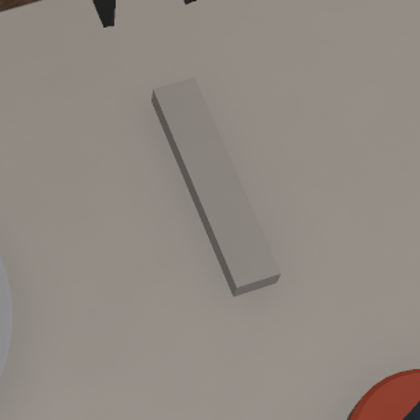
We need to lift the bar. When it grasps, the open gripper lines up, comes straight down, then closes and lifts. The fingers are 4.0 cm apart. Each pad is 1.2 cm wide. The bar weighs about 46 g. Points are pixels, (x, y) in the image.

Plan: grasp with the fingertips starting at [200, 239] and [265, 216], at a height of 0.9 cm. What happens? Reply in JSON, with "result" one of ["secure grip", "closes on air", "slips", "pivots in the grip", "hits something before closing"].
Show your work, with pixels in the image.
Way in: clear.
The fingers overlap it by 0.5 cm from their tips.
Width at the pads: 2.6 cm
Once gripped, the pads press on it head-on.
Weight: about 46 g
Center of mass: [213, 183], 3.0 cm horizontally from the middle of where it's gripped
The pads can hold that.
Answer: {"result": "secure grip"}
